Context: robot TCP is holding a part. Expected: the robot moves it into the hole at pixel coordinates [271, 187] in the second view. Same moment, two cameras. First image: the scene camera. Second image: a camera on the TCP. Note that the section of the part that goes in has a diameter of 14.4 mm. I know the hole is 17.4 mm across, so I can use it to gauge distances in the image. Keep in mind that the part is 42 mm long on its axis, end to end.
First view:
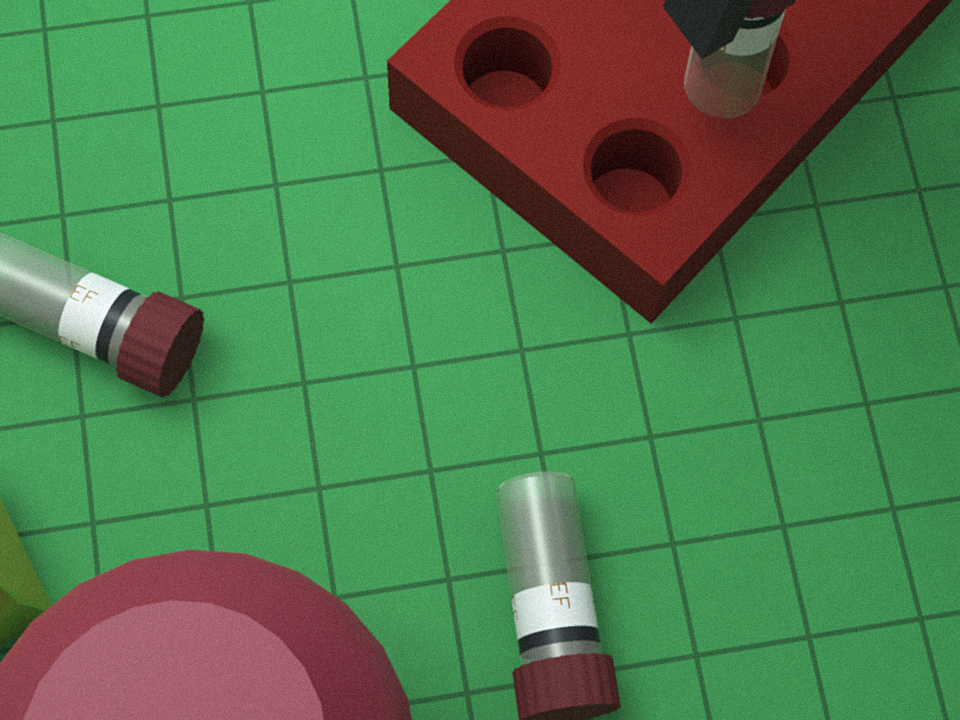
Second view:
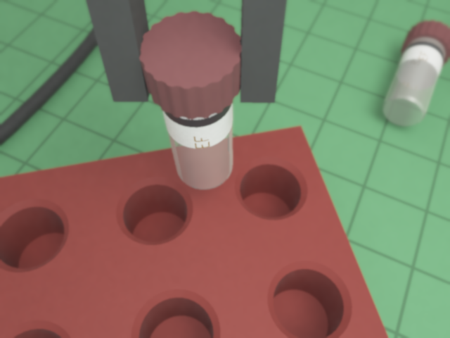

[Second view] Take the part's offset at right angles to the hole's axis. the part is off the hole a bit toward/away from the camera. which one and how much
toward, 2.6 mm
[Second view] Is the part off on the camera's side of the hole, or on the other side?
the camera's side
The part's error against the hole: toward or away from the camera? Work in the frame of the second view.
Toward
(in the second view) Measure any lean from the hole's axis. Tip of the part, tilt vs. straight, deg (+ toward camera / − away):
-4°
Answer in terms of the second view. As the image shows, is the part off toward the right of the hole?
No
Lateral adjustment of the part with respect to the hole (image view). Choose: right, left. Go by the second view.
Right
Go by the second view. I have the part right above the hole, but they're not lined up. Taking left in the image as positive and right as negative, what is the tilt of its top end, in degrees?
2°
